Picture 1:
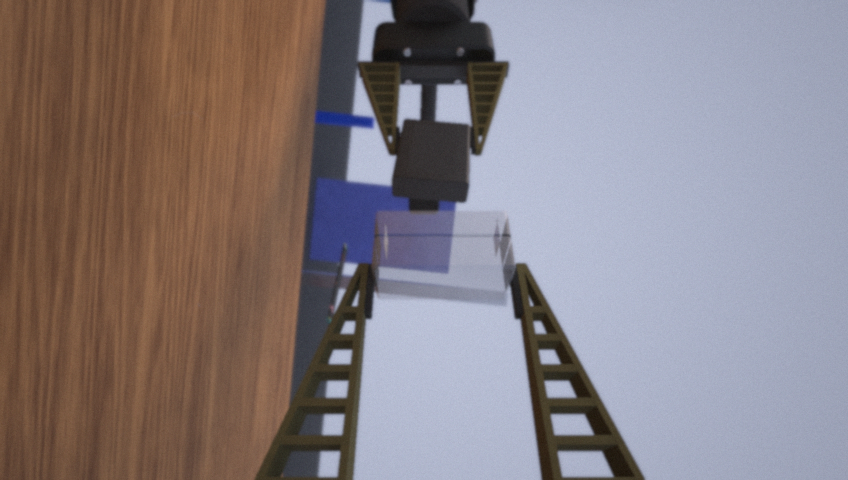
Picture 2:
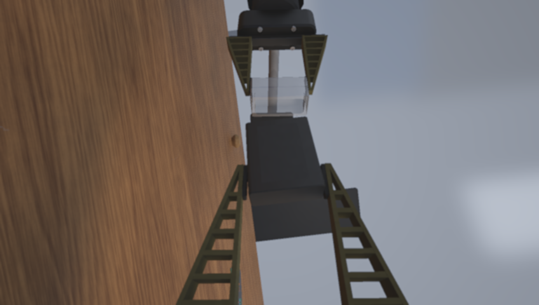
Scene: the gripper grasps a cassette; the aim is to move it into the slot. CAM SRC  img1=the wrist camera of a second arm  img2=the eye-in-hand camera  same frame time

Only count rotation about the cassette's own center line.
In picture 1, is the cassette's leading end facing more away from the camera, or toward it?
Toward
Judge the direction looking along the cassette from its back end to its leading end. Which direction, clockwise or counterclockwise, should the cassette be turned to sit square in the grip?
Clockwise
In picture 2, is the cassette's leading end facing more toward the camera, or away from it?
Away
